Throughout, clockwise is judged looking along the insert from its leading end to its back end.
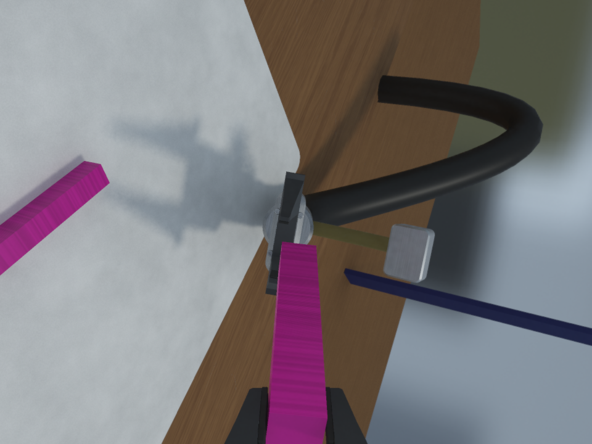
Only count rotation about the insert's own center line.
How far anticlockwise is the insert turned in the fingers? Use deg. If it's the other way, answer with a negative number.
7
